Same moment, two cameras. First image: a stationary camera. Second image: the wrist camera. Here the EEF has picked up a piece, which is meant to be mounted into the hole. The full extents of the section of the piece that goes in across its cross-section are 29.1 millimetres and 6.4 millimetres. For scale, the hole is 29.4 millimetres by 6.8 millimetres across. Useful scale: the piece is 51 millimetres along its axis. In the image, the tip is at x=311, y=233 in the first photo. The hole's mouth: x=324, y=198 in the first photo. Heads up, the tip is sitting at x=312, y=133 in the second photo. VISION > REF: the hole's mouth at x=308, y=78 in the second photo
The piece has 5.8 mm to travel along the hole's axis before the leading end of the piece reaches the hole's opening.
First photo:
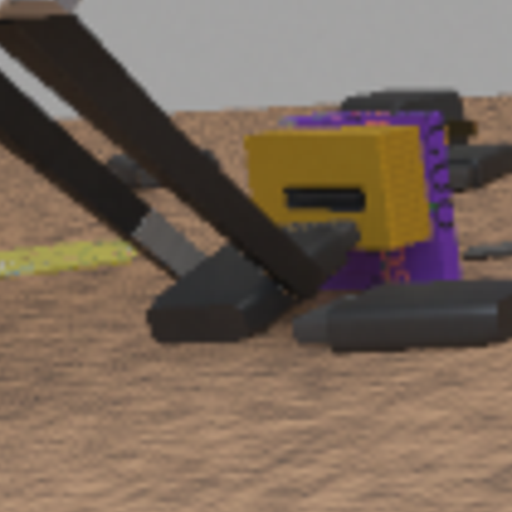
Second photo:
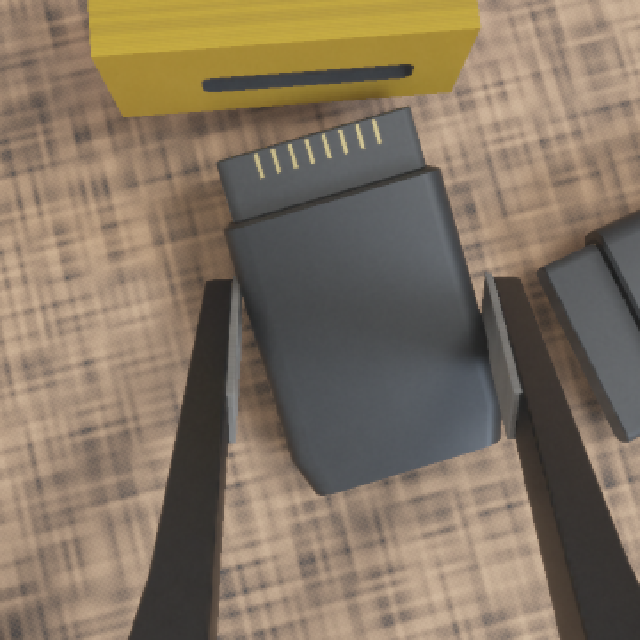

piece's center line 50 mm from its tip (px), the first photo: x=197, y=323
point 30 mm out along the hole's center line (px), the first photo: x=232, y=219
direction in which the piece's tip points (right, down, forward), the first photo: [0.41, -0.40, 0.82]
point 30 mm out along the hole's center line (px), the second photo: x=326, y=292
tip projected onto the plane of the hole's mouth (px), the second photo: x=308, y=94
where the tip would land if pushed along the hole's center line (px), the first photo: x=328, y=229

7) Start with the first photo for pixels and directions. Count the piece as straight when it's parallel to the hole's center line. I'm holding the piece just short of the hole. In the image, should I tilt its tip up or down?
Down

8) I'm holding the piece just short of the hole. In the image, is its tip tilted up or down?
Up

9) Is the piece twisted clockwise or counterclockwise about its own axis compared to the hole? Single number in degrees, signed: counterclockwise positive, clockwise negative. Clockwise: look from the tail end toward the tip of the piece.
0

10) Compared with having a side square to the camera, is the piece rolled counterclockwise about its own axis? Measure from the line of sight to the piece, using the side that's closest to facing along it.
no

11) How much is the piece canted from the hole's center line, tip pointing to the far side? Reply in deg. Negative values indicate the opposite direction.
9

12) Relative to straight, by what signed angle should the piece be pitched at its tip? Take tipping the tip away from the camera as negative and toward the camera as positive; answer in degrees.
+9°

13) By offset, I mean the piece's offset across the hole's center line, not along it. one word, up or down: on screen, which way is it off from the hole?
down

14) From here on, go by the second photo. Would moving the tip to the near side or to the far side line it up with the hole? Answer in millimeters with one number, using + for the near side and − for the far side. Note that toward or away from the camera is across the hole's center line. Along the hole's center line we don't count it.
8.0

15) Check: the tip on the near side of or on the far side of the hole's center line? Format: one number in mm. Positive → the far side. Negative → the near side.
8.0
